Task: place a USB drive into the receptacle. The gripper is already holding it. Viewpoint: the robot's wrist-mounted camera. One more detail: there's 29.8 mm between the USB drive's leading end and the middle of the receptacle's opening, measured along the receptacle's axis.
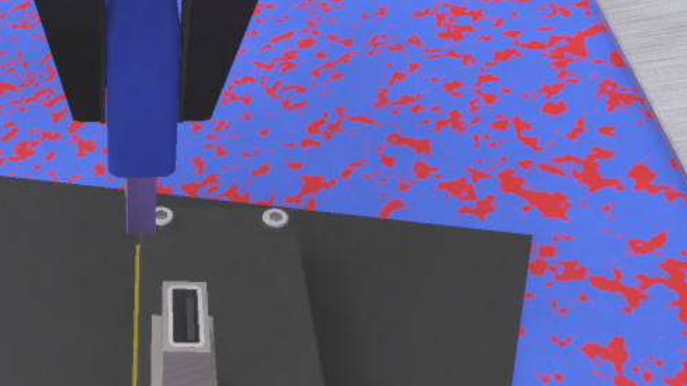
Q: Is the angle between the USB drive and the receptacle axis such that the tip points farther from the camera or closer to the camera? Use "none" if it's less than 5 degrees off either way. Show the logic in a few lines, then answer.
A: Tip at x=139, y=208
30 mm back along its center line: x=141, y=48
If it were straight, that would be at x=139, y=54
The difference has a component of 6.6 px farther from the camera
At about 4.07 px/mm, that's 6.6 / 4.07 = 1.6 mm
Its back end leans asin(1.6 / 30) = 3° that way, so its tip points closer to the camera
Answer: none

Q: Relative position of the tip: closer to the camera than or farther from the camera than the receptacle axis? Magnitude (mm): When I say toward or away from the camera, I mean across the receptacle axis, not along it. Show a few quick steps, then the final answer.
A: Tip at x=139, y=208, receptacle at x=185, y=315
Gap along the axis ≈ 29.8 mm
Pushed straight in, it lands at x=139, y=324
Its miss has a component of 10.9 px closer to the camera
Scale that way ≈ 4.46 px/mm
Offset = 10.9 / 4.46 = 2.4 mm
Answer: Closer, 2.4 mm

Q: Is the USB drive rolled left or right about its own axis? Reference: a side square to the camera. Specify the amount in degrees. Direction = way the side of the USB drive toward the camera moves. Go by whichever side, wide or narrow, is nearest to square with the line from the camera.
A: Right, 3 degrees

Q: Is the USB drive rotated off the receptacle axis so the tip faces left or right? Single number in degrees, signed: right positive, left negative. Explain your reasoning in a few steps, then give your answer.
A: Tip at x=139, y=208
30 mm back along its center line: x=141, y=48
If it were straight, that would be at x=139, y=54
The difference has a component of 1.2 px right
At about 7.18 px/mm, that's 1.2 / 7.18 = 0.2 mm
Its back end leans asin(0.2 / 30) = 0° that way
Answer: 0
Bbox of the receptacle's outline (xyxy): [172, 288, 200, 343]
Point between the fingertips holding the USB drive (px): x=141, y=113
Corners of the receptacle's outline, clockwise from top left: x=172, y=288, x=197, y=289, x=200, y=343, x=173, y=343
